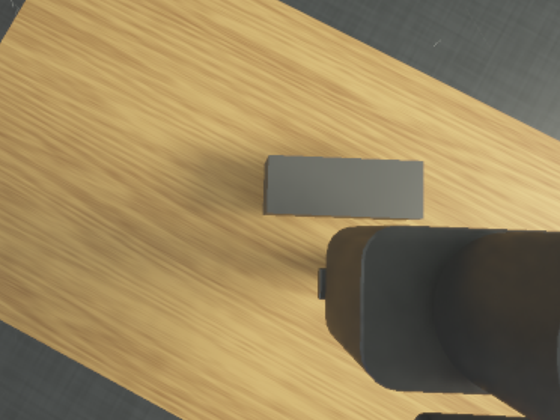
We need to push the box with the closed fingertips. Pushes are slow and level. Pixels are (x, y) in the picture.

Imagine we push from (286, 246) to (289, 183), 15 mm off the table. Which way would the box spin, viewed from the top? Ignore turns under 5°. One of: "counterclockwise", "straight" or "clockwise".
clockwise
